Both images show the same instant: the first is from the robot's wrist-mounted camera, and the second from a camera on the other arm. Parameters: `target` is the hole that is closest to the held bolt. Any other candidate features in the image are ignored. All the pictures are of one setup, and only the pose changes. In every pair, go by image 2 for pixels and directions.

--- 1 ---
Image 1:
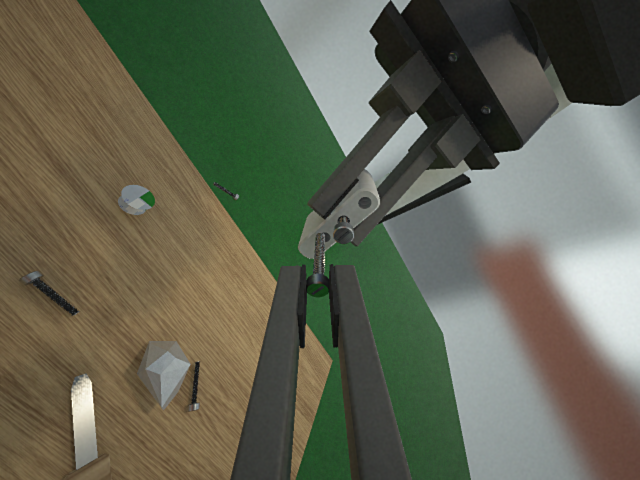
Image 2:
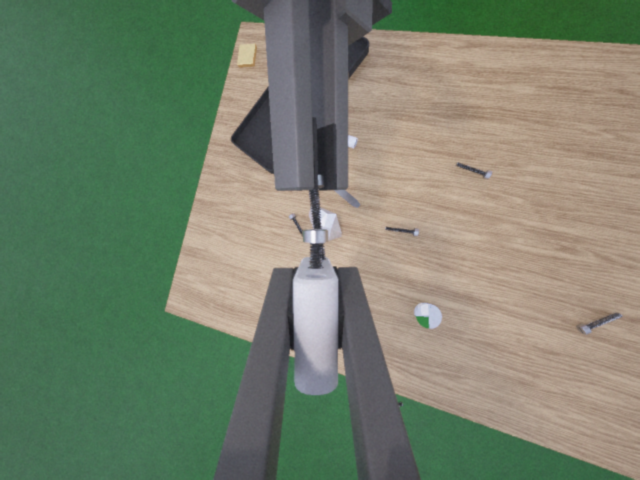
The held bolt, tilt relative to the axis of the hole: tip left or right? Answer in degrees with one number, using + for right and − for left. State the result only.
5.5

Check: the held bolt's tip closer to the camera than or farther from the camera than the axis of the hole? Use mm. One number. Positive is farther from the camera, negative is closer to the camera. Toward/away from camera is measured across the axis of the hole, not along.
0.9
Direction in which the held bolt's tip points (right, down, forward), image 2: [0.10, 0.99, 0.04]

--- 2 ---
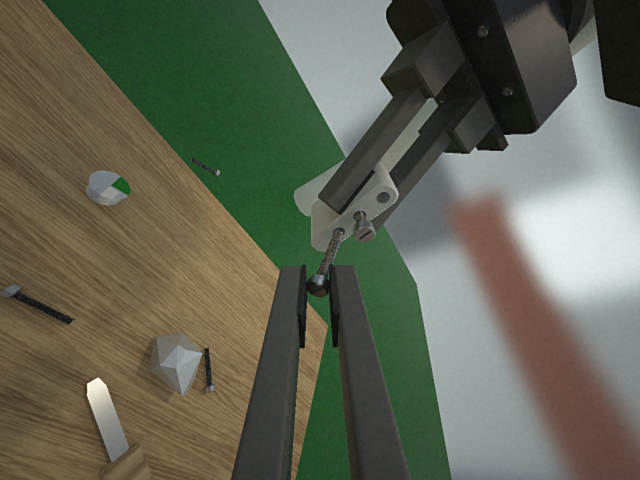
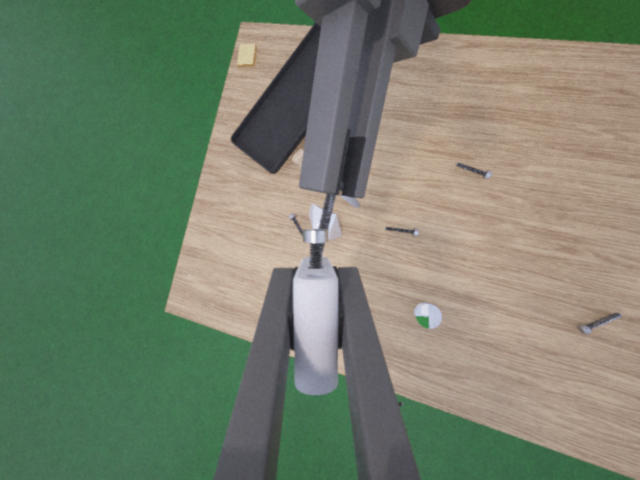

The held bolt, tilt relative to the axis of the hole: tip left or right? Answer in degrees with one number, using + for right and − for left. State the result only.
-13.4

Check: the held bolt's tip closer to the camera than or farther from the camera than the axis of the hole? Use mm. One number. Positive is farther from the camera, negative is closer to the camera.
0.2
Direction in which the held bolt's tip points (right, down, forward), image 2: [-0.22, 0.96, -0.18]
